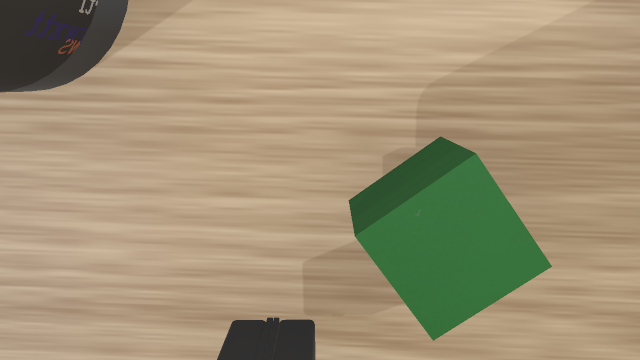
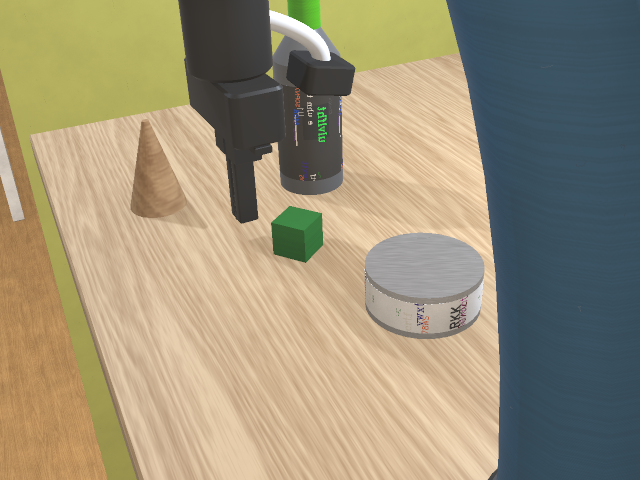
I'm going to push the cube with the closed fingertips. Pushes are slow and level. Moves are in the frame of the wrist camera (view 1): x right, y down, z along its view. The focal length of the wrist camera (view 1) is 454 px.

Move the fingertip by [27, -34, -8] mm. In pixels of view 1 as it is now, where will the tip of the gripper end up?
[384, 214]

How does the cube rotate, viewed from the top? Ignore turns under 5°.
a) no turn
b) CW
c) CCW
b
